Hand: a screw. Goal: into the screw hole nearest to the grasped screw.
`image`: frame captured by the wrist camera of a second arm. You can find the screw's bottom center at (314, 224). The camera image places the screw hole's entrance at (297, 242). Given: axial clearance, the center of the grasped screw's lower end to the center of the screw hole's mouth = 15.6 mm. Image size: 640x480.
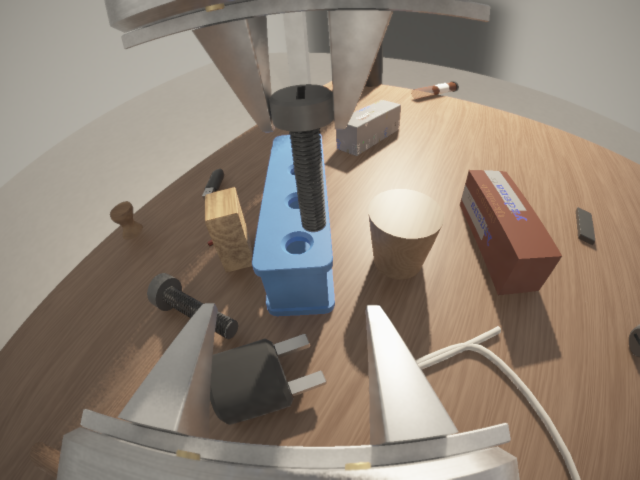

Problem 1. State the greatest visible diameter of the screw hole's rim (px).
26 px
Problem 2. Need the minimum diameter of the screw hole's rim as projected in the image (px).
18 px
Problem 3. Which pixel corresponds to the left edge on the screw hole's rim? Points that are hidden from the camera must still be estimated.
(284, 244)
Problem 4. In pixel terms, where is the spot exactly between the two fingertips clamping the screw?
(304, 128)
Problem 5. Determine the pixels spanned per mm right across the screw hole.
1.9
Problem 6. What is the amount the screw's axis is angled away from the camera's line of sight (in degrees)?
48°
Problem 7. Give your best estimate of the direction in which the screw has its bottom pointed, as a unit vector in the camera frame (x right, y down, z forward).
[0.06, 0.70, 0.71]
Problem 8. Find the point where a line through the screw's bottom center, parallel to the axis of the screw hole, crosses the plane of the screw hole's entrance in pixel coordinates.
(316, 247)
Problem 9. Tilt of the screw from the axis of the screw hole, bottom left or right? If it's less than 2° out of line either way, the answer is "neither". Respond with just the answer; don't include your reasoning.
neither
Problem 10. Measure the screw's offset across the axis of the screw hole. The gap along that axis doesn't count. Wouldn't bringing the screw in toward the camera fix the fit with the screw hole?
No
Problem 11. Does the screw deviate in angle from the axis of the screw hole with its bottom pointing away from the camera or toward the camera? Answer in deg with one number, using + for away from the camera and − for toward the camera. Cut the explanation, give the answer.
1
